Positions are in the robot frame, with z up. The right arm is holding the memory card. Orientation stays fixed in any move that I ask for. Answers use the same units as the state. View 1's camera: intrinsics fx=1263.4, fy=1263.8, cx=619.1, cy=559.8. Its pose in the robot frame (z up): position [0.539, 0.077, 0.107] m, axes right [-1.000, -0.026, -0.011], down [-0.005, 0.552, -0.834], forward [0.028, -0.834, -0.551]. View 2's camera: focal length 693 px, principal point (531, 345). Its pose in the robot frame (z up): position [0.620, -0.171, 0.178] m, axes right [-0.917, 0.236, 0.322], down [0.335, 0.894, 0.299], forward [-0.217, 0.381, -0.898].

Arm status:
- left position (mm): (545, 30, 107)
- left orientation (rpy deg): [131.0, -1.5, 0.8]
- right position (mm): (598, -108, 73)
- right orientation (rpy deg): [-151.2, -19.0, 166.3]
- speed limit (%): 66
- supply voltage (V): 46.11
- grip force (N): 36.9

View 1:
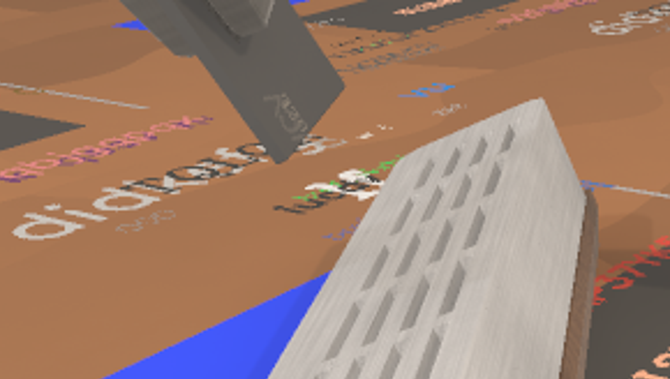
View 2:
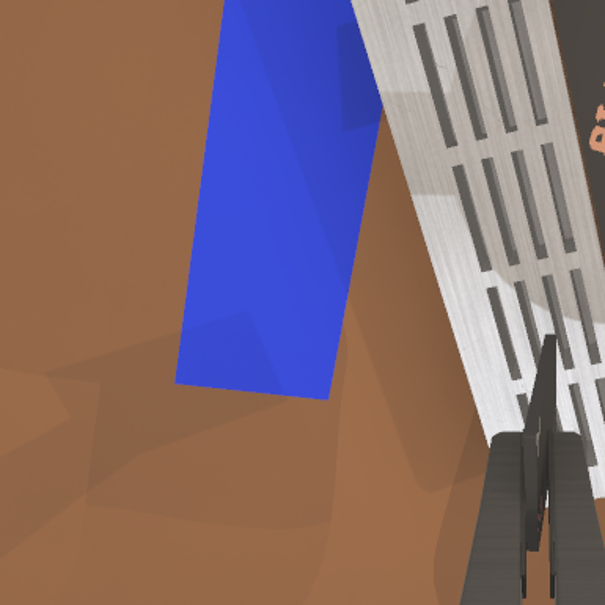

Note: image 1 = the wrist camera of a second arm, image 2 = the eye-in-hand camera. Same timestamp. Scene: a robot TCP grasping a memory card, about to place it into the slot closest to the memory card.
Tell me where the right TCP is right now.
(598, -108, 73)

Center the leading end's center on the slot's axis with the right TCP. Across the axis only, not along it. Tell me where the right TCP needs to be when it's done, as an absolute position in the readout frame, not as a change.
(597, -109, 74)

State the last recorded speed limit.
66%
